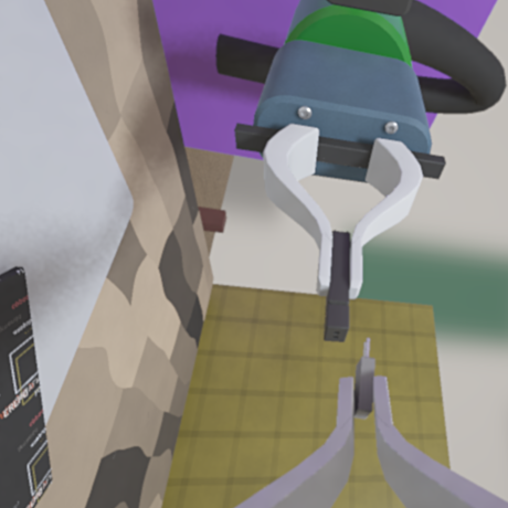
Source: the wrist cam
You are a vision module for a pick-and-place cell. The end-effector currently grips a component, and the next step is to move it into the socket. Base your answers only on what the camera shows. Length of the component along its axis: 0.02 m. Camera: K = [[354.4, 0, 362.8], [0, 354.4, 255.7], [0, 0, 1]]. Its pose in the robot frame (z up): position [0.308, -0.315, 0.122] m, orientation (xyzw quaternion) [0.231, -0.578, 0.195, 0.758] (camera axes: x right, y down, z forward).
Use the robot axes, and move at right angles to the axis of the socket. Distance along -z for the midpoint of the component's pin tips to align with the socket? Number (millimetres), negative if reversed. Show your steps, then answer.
Move right ≈ -8.6 mm, along [0.23, 0.02, 0.97]
Move farther from the camera ≈ -2.9 mm, along [-0.97, 0.07, 0.22]
z: -8.6 × 0.97 + -2.9 × 0.22 = -9.0 mm
So: 9.0

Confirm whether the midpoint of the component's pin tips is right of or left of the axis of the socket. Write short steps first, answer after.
Tip at [366, 340], socket at [335, 335]
Gap along the axis ≈ 0.2 mm
Pushed straight in, it lands at [366, 340]
Its miss has a component of 31.0 px right
Scale that way ≈ 3.62 px/mm
Offset = 31.0 / 3.62 = 8.6 mm
So: Right

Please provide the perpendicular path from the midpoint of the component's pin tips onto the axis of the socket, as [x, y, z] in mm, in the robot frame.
[0.9, -0.4, -9.0]

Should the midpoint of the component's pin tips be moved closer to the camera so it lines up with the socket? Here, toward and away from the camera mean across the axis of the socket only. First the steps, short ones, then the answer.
Tip at [366, 340], socket at [335, 335]
Gap along the axis ≈ 0.2 mm
Pushed straight in, it lands at [366, 340]
Its miss has a component of 4.9 px farther from the camera
Scale that way ≈ 1.66 px/mm
Offset = 4.9 / 1.66 = 3.0 mm
So: Yes

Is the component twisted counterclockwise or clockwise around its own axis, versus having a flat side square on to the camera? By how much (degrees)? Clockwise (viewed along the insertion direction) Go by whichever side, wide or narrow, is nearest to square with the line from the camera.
Hard to tell from this view: probably between 44° clockwise and 0°. I'd look again from closer, or from another side.
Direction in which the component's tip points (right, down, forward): [0.07, -0.75, 0.66]
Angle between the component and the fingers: 33°
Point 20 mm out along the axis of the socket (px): [332, 412]
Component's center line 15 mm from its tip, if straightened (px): [368, 395]
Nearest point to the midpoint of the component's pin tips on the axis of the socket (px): [335, 336]
